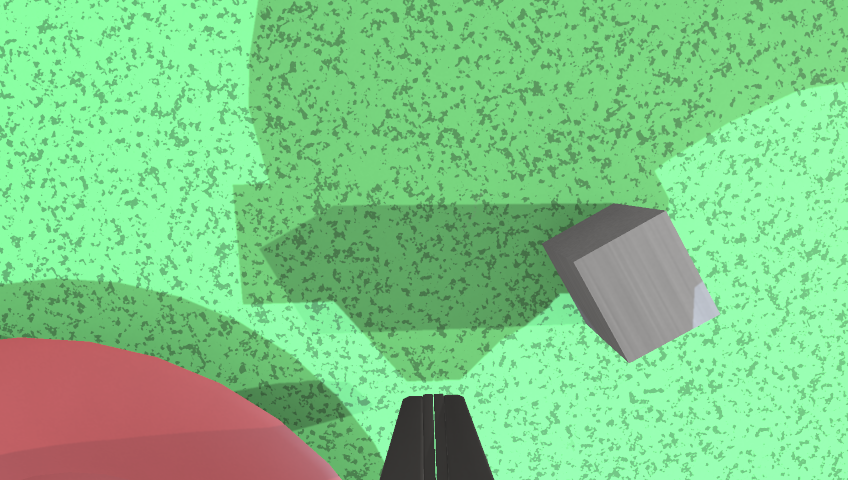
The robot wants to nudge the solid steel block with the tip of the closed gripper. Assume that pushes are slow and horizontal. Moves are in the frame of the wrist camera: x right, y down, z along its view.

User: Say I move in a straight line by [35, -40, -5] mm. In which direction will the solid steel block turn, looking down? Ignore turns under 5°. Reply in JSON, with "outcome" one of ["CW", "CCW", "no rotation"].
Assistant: {"outcome": "CW"}

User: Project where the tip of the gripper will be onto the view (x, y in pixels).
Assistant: [583, 242]
